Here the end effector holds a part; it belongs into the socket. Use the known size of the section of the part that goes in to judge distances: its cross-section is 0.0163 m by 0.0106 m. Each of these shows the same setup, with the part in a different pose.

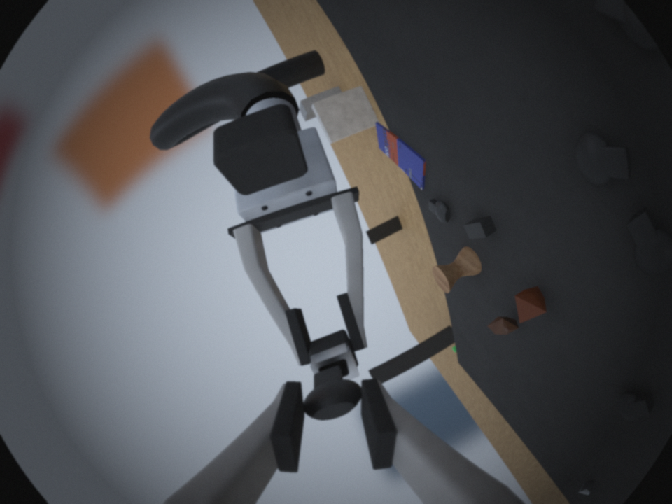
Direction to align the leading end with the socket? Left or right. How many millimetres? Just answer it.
Right, 3 mm
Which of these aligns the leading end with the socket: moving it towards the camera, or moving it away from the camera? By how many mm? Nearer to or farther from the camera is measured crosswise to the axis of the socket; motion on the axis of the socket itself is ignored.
Towards, 1 mm
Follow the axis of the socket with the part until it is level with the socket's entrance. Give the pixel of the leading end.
(329, 373)

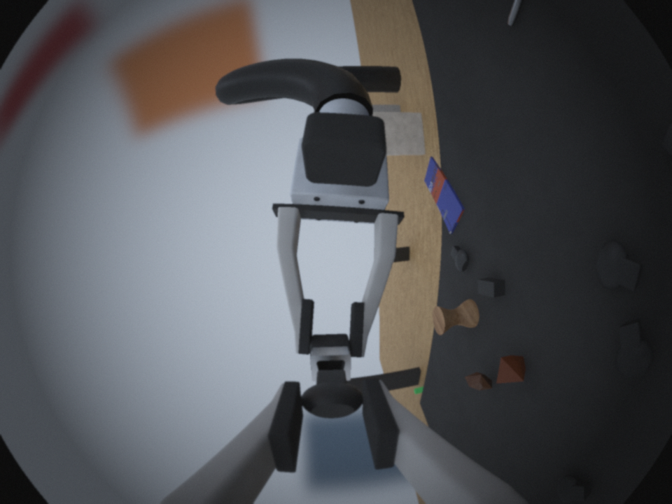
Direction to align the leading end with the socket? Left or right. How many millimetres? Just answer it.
0 mm
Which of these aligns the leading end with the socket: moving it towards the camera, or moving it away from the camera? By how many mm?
0 mm
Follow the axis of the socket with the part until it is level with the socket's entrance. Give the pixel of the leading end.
(331, 368)

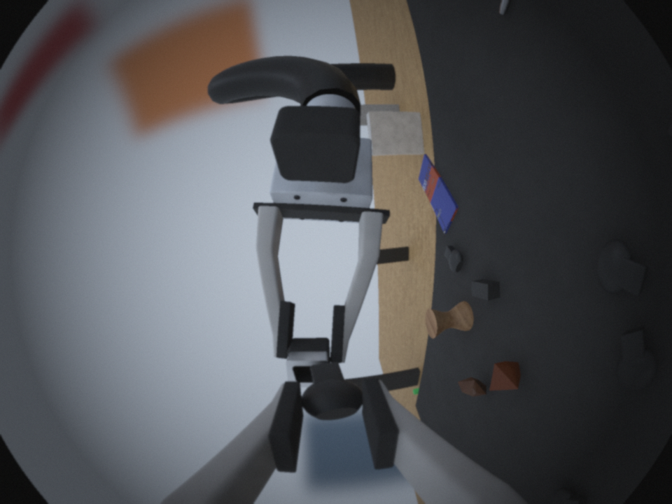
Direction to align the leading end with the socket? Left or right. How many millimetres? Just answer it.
Left, 10 mm
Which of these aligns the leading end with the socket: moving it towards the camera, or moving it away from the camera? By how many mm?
Away, 7 mm
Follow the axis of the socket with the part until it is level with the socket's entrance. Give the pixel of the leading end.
(324, 366)

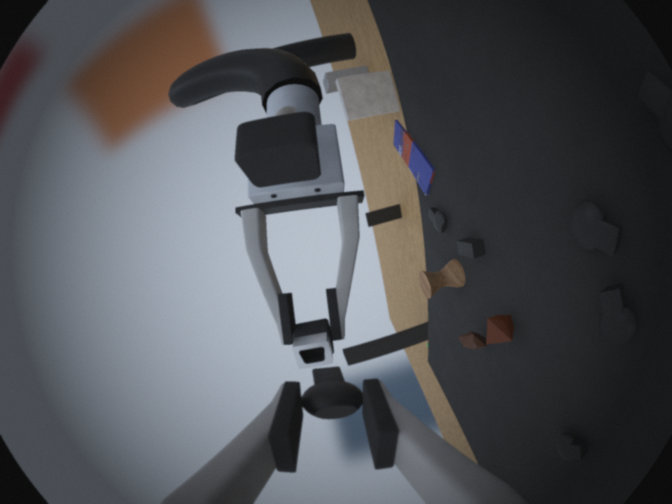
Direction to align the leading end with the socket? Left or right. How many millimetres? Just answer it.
Left, 8 mm
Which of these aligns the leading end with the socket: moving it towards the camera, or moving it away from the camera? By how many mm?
Away, 4 mm
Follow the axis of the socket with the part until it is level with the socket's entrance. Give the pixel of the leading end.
(325, 351)

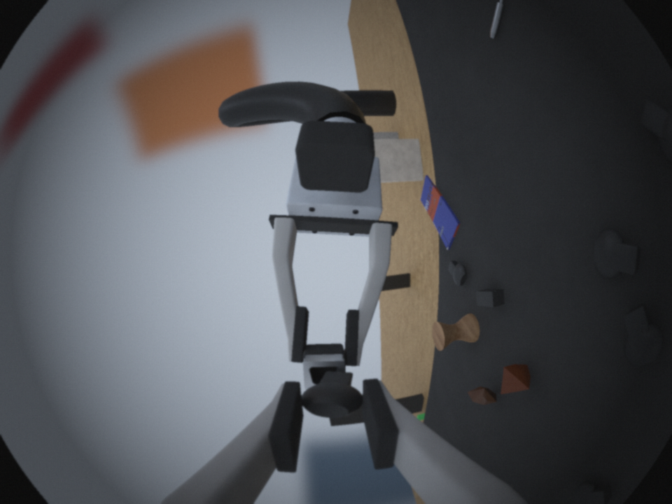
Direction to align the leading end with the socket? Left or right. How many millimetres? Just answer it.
Left, 9 mm
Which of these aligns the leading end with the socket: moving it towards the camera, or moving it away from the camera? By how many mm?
Towards, 1 mm
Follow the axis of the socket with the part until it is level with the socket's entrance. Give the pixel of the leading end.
(339, 376)

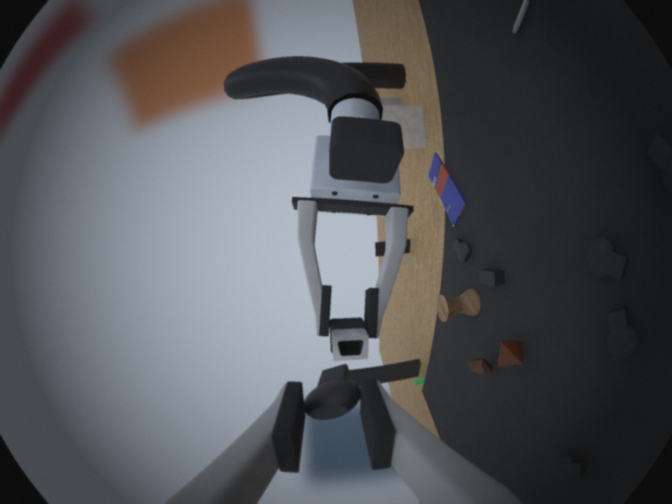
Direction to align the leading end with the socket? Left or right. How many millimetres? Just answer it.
Right, 10 mm
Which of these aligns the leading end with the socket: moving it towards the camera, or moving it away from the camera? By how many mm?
Towards, 1 mm
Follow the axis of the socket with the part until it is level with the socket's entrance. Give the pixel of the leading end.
(335, 351)

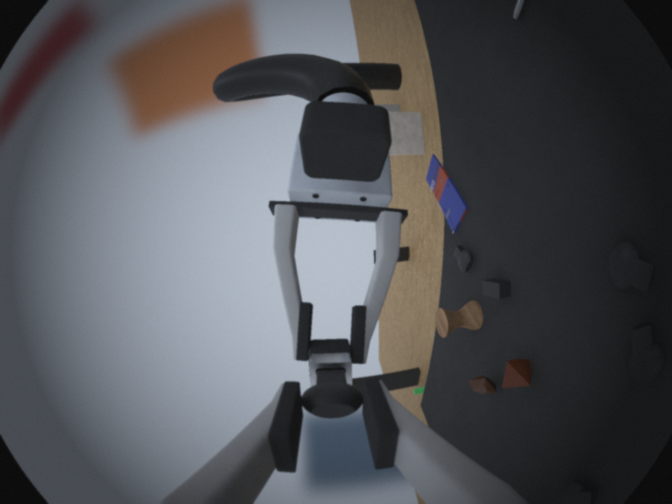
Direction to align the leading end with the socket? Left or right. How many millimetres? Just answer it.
0 mm
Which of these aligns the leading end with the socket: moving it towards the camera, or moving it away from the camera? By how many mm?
0 mm
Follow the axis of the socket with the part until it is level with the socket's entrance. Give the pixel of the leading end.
(331, 376)

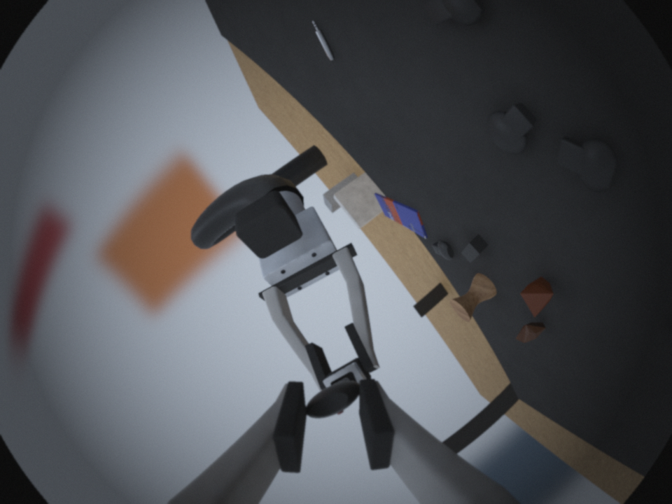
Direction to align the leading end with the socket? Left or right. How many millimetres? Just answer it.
0 mm
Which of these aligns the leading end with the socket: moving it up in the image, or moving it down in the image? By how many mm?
0 mm
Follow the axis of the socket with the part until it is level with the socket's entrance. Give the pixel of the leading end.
(345, 383)
